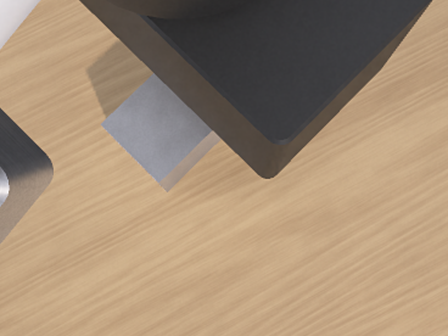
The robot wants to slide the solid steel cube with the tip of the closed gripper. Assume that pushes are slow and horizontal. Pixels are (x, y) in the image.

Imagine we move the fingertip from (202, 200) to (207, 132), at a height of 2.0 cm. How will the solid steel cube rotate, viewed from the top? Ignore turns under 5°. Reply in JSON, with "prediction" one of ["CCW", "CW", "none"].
{"prediction": "CCW"}
